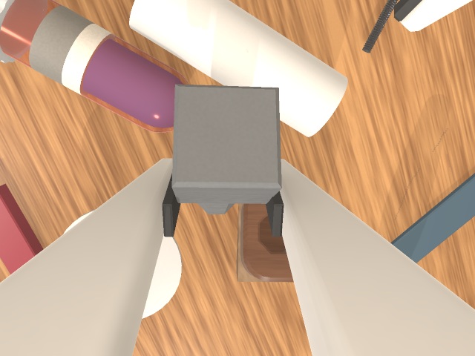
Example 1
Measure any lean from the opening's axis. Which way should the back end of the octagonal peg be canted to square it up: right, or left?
It should be canted left.
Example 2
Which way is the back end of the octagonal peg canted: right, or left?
It's canted right.
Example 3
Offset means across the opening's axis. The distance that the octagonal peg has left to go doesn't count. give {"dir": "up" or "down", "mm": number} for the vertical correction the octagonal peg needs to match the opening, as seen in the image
{"dir": "down", "mm": 14}
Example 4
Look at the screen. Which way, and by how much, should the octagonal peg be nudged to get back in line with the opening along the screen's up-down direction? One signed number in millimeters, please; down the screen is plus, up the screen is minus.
+14 mm
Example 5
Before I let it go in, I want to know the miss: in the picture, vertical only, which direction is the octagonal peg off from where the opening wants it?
Up
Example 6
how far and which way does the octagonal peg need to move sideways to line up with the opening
27 mm right
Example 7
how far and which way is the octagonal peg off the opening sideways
27 mm left
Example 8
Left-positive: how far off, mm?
27 mm
